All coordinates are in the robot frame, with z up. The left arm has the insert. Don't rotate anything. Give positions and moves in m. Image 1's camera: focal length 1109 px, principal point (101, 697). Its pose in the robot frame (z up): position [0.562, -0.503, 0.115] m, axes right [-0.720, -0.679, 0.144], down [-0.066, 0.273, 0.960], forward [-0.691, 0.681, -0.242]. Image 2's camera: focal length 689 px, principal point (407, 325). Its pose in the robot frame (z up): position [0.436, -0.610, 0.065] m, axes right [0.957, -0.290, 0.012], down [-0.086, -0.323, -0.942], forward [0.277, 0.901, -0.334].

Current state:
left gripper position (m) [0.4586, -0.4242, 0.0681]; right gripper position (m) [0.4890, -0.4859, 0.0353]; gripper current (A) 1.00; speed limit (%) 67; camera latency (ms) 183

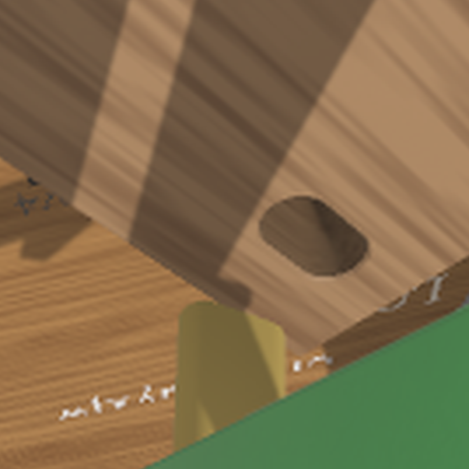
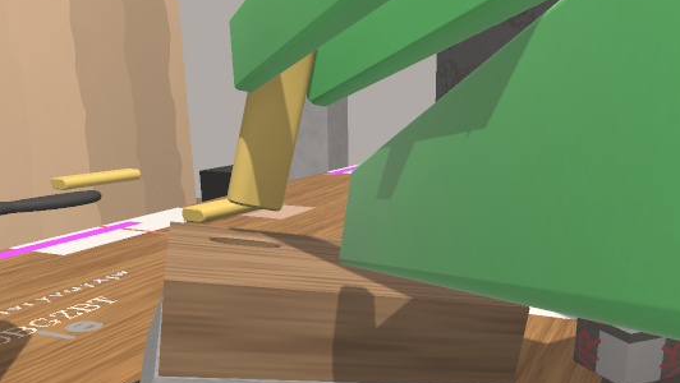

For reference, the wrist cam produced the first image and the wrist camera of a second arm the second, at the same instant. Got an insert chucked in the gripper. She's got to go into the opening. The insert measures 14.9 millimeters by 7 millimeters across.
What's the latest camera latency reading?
183 ms

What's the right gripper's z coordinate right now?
0.0353 m
